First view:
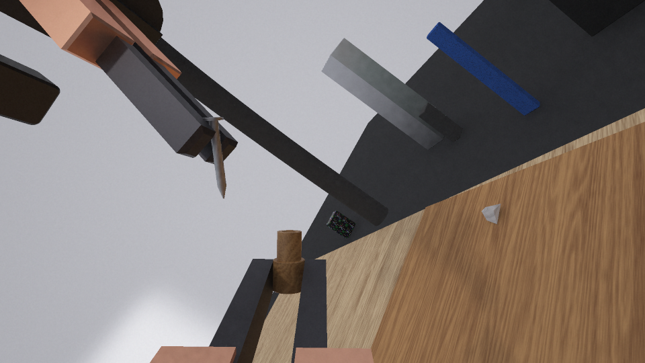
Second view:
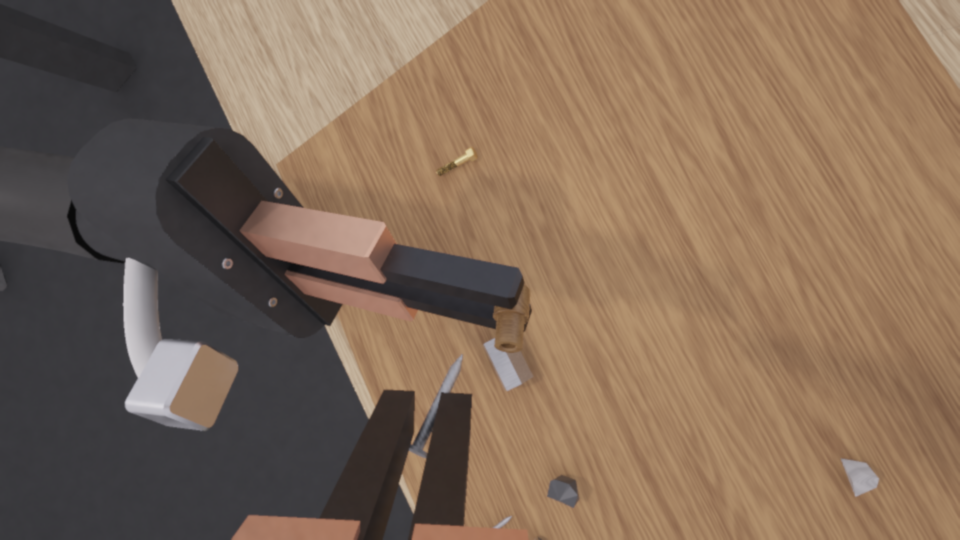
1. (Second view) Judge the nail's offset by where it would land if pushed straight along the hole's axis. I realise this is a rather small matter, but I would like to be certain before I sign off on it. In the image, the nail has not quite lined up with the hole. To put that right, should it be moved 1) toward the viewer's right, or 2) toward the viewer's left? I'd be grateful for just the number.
1

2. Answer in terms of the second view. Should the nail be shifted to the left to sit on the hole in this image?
No

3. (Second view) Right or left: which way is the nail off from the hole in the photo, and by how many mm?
Left, 15 mm

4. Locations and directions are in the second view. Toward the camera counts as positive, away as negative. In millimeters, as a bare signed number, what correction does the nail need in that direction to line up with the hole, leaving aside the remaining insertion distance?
-22

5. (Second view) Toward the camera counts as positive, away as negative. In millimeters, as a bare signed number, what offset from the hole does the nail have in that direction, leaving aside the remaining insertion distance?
22

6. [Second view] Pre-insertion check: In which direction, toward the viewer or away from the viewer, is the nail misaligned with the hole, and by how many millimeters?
Toward the viewer, 22 mm

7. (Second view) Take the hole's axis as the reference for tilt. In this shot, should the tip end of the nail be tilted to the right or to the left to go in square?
It should be tilted to the left.

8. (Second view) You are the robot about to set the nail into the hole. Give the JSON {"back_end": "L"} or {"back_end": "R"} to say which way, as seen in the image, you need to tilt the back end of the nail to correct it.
{"back_end": "R"}
